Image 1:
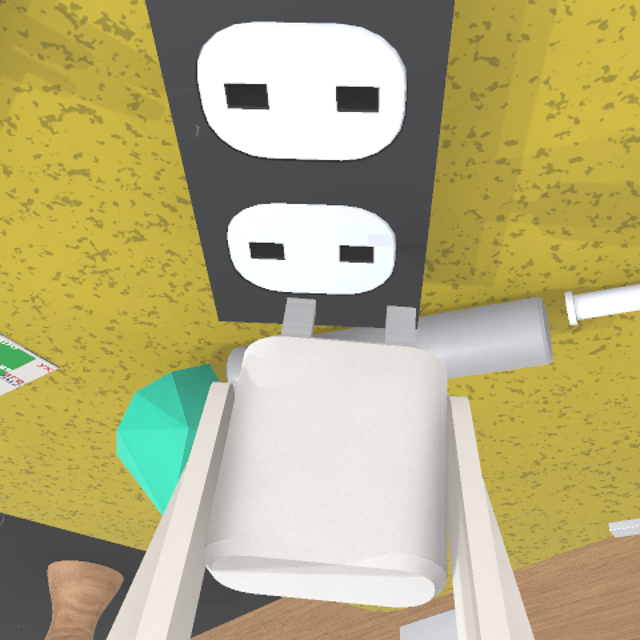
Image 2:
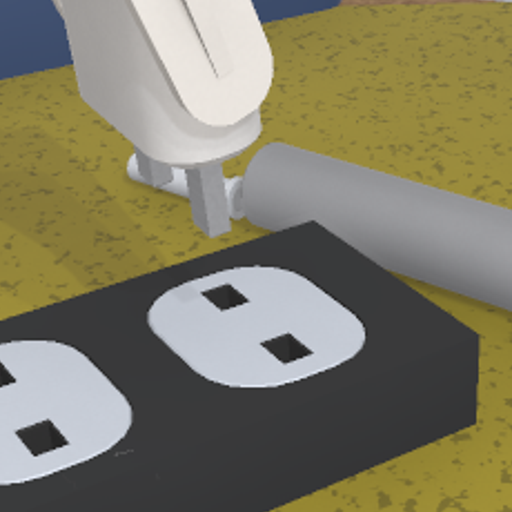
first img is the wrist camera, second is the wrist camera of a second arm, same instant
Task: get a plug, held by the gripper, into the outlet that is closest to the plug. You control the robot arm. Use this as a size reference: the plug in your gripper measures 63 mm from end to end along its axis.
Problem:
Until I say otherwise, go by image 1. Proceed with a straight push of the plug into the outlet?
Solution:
No. Swing the plug's back end 4° away from the camera, pivoting on its tip. Move the plug 0.0103 m left and 0.0074 m away from the camera. Then push it straight in.
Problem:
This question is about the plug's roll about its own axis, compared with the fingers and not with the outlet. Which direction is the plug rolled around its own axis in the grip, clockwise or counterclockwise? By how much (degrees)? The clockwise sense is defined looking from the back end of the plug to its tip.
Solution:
counterclockwise, 1°
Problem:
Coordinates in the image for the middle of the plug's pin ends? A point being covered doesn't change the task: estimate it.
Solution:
[351, 307]
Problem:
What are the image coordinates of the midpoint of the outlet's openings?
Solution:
[311, 252]
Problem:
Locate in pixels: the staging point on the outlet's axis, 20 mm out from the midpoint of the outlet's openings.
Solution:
[304, 318]
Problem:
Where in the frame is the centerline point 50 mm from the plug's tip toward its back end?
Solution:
[330, 511]
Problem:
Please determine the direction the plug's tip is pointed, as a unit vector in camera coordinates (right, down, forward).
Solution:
[0.09, -0.76, 0.64]
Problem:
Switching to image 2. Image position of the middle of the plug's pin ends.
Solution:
[183, 203]
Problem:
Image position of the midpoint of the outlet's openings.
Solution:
[254, 321]
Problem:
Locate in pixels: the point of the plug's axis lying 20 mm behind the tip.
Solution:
[165, 98]
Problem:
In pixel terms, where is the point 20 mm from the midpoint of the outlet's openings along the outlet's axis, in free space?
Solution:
[247, 222]
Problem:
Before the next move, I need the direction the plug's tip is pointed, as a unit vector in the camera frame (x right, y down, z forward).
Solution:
[0.09, 0.77, 0.63]
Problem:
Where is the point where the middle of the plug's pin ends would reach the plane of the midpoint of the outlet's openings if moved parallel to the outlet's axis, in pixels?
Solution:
[194, 308]
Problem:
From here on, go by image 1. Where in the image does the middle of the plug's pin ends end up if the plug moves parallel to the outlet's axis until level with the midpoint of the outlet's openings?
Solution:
[355, 235]
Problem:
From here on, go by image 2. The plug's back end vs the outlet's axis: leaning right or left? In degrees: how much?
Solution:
left, 3°
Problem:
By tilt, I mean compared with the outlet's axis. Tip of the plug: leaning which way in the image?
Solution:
Right
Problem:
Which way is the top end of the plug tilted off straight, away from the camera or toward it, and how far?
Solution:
Toward the camera, 3 degrees
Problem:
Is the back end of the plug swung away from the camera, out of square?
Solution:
No
